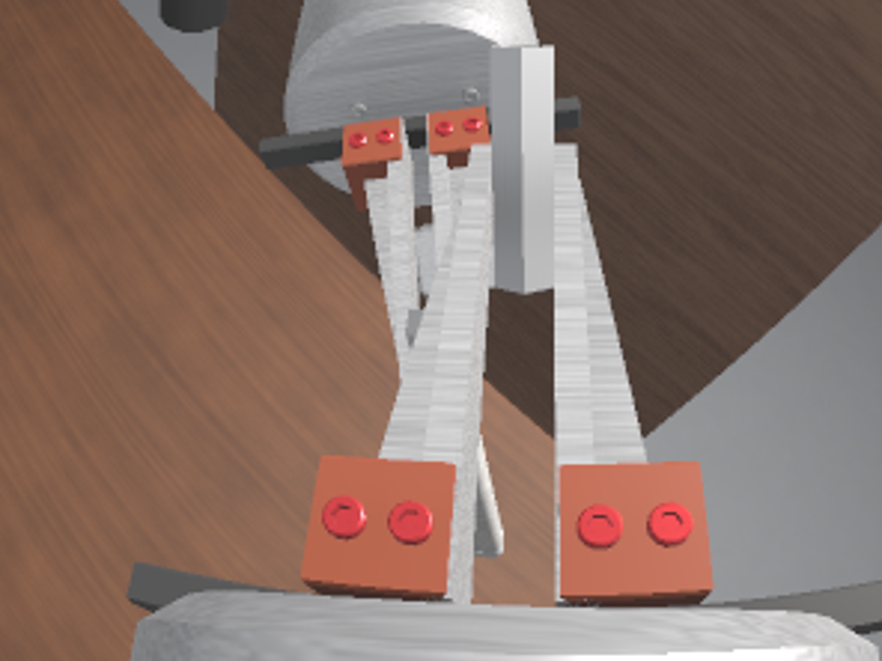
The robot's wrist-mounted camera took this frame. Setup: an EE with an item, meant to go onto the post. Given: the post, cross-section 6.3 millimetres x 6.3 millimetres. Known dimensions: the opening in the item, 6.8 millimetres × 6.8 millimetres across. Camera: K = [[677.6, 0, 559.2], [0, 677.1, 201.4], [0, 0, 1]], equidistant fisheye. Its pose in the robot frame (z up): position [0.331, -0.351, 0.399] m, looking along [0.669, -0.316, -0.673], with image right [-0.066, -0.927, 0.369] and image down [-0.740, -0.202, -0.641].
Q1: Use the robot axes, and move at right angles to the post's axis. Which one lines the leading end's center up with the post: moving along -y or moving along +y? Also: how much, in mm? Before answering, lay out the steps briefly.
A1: Move right ≈ -22.0 mm, along [0.14, -0.93, 0.35]
Move to the far side ≈ 1.7 mm, along [0.99, 0.11, -0.10]
y: -22.0 × -0.93 + 1.7 × 0.11 = 20.6 mm
=> 20.6 mm +y

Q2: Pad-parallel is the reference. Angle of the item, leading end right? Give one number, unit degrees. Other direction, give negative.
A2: 0

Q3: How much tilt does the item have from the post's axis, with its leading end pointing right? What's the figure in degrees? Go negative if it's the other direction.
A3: -6

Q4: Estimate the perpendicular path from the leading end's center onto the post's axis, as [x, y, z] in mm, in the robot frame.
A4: [-1.4, 20.6, -7.9]

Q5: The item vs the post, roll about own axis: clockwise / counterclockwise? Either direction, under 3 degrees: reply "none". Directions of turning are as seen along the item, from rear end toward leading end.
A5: none

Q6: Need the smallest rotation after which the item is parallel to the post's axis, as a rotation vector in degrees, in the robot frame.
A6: [-2, -28, 11]

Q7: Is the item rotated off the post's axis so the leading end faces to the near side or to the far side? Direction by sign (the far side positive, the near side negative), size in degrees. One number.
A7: -29

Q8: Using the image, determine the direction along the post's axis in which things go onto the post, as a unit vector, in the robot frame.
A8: [-0.05, -0.36, -0.93]

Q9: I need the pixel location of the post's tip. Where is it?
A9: (421, 321)

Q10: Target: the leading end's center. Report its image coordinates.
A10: (525, 281)

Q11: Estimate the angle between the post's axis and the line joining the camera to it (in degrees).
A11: 36

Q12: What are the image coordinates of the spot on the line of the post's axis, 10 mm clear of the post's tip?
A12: (414, 292)

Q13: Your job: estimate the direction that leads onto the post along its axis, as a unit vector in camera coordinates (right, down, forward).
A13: [-0.01, 0.71, 0.71]

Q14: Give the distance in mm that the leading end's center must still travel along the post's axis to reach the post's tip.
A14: 10.3 mm

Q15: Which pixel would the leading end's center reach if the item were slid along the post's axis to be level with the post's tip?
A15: (527, 312)

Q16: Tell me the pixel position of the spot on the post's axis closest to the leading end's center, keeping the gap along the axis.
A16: (413, 291)

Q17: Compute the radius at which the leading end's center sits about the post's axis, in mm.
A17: 22.1
